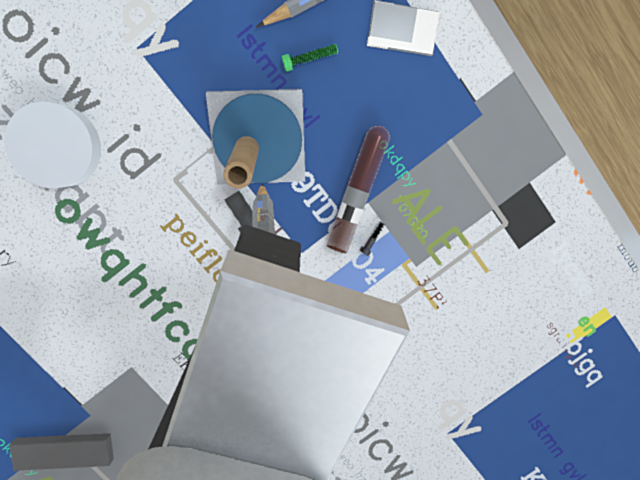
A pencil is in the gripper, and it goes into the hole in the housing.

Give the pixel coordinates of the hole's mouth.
[237, 175]
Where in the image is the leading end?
[262, 184]
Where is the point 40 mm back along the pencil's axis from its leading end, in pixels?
[263, 219]
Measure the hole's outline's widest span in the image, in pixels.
20 px
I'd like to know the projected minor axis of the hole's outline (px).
18 px
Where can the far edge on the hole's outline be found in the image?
[235, 184]
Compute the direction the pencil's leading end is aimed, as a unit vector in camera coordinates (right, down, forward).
[-0.12, -0.49, 0.86]
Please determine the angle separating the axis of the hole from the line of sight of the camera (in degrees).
19.1 degrees
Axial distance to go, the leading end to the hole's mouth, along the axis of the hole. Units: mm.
1.8 mm
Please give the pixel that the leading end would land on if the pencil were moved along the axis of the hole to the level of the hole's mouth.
[262, 183]
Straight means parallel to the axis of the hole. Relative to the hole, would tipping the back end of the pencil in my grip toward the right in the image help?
No
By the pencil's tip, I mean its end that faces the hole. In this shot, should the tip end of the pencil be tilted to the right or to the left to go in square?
It should be tilted to the right.
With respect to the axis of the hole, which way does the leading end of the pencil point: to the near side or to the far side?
near side
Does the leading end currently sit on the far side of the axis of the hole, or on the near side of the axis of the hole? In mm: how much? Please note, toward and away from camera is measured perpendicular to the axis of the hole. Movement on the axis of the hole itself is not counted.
far side, 0.6 mm
